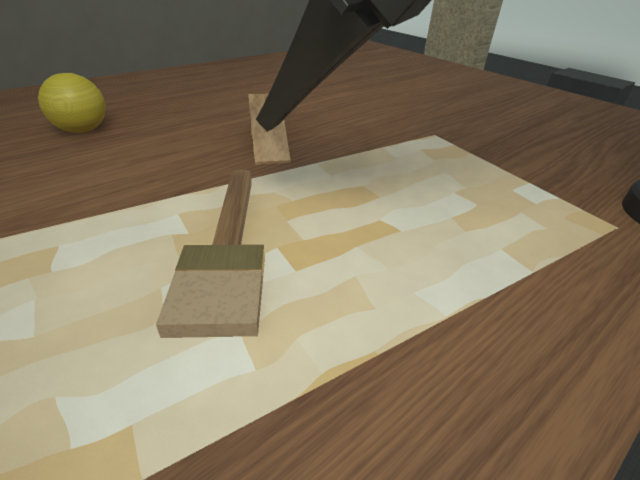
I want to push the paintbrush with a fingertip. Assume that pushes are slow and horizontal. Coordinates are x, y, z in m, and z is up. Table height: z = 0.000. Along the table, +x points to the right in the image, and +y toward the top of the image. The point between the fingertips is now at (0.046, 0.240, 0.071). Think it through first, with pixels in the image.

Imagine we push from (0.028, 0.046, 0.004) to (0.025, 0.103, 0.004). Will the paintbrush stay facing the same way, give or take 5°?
Center of mass: (225, 252)
Path: (194, 395) to (213, 309)
The line of the push goes through the center of mass.
That leaves almost no lever to turn it.
Answer: Yes
